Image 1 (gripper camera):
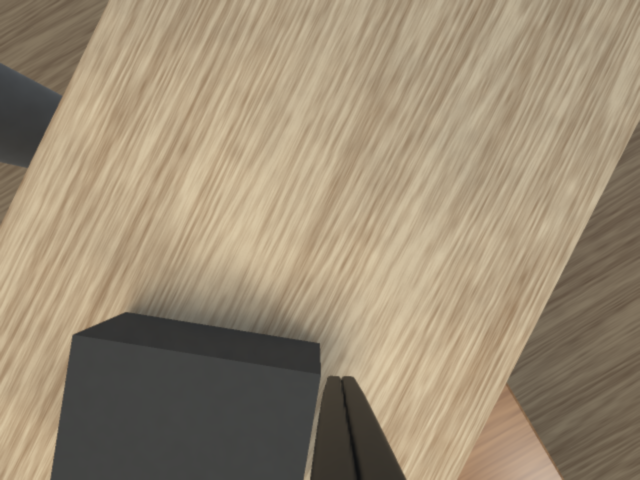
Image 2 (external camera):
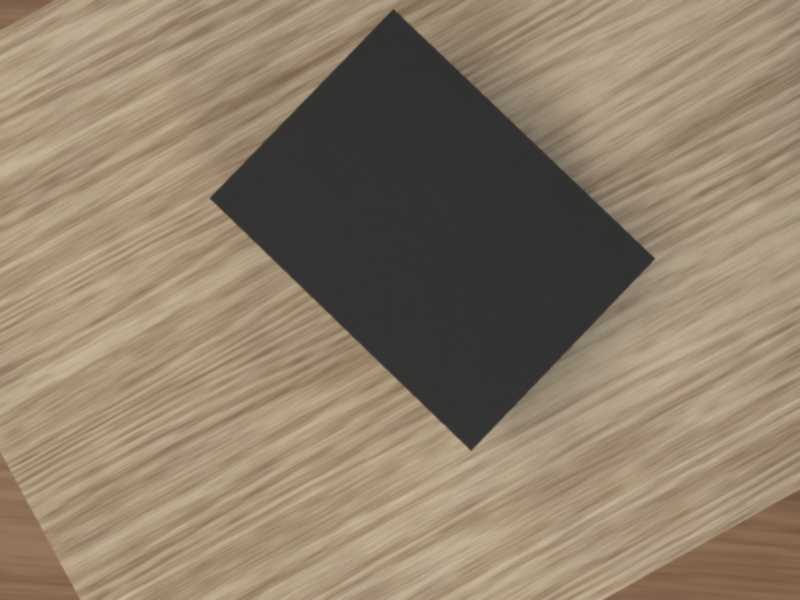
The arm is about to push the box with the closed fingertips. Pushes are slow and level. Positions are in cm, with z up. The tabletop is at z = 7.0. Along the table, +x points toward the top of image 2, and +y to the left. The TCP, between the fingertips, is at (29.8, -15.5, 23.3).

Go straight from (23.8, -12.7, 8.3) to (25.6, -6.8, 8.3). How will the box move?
It slides, and turns clockwise by about 10° (seen from above).
